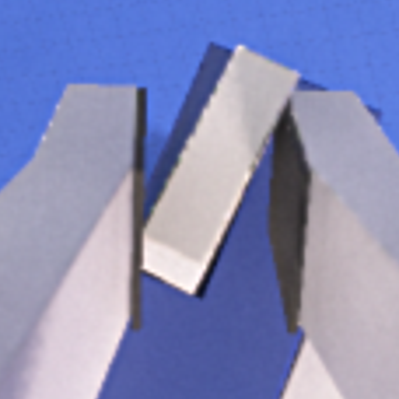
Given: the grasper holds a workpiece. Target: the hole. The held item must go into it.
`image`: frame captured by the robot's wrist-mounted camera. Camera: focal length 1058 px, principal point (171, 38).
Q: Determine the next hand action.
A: Roll the workpiece 5 degrees anticlockwise, as seen from its back end. Then slide it straight in.

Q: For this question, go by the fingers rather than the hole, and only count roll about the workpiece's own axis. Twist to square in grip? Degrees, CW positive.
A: -26°

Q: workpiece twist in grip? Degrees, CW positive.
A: +26°

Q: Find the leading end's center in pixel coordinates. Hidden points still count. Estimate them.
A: (208, 195)

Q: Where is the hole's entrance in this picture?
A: (209, 194)

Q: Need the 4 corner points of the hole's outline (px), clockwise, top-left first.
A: (215, 96), (274, 120), (202, 299), (139, 272)

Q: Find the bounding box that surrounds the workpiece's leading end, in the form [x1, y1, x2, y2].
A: [142, 105, 272, 290]

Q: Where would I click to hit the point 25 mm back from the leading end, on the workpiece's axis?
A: (221, 152)

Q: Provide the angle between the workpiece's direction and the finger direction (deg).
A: 39 degrees

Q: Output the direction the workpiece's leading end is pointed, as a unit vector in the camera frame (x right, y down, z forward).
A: [-0.03, 0.34, 0.94]

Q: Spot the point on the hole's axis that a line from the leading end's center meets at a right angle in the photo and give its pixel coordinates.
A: (209, 194)

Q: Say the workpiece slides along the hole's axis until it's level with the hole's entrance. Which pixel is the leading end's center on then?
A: (208, 195)
